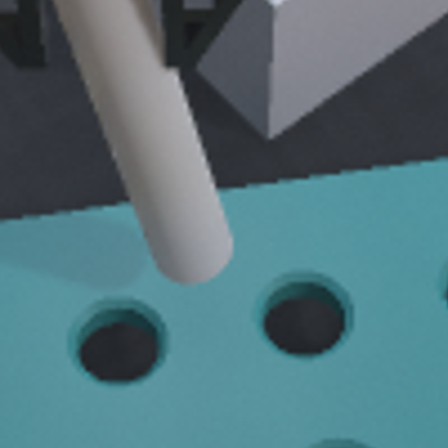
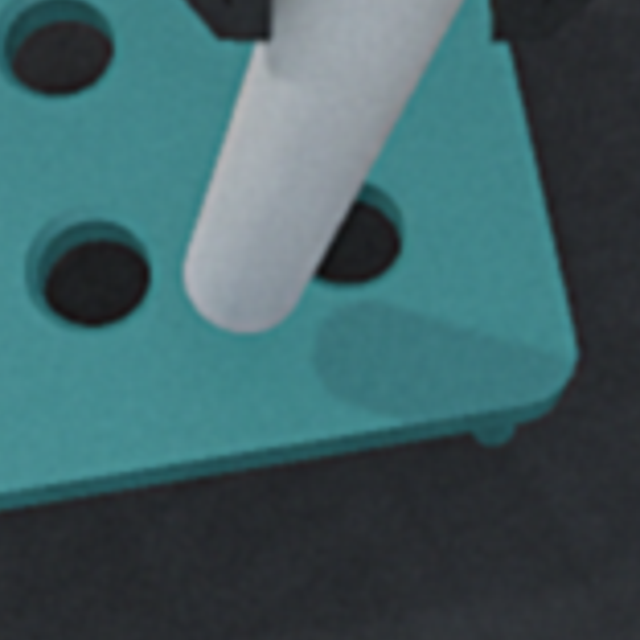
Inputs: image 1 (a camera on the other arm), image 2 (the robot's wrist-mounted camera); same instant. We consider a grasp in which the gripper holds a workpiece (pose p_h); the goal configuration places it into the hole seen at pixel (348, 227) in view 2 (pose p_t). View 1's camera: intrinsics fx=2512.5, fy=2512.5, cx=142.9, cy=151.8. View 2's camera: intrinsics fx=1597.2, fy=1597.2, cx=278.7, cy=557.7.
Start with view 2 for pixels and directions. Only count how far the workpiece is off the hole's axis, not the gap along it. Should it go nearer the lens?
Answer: No
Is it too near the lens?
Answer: Yes
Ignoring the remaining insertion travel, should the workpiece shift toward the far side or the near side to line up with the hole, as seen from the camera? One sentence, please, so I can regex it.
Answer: It should shift toward the far side.
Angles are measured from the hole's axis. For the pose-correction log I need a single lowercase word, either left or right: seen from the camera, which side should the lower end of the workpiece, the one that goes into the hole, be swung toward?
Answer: right
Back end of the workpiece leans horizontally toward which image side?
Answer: Right
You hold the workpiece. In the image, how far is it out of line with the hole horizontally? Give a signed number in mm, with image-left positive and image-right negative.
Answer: +10.2 mm
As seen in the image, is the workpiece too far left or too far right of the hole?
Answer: Too far left
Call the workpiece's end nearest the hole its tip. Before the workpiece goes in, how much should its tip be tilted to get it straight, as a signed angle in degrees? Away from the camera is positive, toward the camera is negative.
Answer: -2°
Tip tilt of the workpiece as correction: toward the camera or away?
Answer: As correction, the tip should be tilted 2° toward the camera.
